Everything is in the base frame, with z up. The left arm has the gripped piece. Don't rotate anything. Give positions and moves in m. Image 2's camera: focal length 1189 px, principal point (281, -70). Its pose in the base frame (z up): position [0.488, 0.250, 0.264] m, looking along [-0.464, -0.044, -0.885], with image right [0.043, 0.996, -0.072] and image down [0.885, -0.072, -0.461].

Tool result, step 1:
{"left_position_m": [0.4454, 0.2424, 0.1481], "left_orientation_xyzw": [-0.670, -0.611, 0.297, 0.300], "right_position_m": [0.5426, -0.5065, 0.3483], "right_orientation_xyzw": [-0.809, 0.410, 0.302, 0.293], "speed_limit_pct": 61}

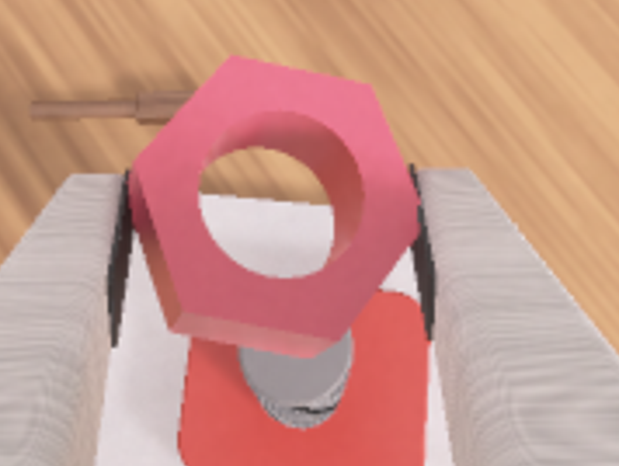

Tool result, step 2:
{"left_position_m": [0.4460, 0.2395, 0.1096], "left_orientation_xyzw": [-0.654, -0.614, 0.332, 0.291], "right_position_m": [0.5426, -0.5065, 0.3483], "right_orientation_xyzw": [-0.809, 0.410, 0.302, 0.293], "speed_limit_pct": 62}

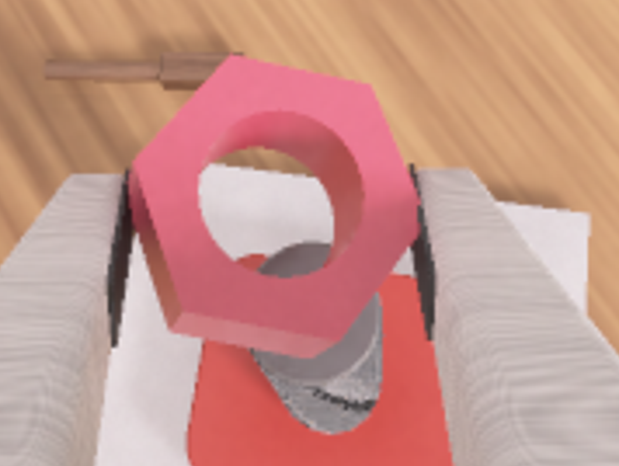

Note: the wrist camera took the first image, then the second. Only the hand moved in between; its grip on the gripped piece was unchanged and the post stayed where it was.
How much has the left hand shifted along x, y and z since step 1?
[0.0006, -0.0029, -0.0385]
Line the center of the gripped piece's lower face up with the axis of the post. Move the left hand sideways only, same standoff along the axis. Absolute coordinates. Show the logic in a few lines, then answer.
Now at [0.4460, 0.2395, 0.1096]
Move by [0.0102, 0.0060, 0.0000]
x: 0.4460 + 0.0102 = 0.4562
y: 0.2395 + 0.0060 = 0.2455
z: 0.1096 + 0.0000 = 0.1096
Final answer: [0.4562, 0.2455, 0.1096]
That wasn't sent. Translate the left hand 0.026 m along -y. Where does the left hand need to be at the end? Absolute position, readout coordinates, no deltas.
[0.4460, 0.2135, 0.1096]
